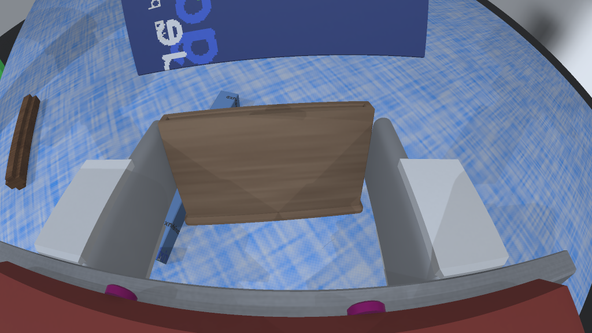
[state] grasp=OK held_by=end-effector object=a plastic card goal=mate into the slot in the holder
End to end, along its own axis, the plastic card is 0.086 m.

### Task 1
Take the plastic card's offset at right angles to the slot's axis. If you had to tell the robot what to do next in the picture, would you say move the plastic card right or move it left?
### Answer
I'd say move it left.
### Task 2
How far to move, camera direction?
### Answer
20.1 mm away from the camera.
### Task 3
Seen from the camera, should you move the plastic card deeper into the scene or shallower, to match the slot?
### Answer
Deeper
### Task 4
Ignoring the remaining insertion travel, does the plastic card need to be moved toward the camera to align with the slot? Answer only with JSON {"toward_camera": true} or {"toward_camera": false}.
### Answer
{"toward_camera": false}
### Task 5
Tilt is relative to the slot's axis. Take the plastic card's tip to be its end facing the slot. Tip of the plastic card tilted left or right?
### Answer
Right
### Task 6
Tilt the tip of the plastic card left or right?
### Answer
Left
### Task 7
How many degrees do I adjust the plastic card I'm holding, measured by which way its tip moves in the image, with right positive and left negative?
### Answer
-3°
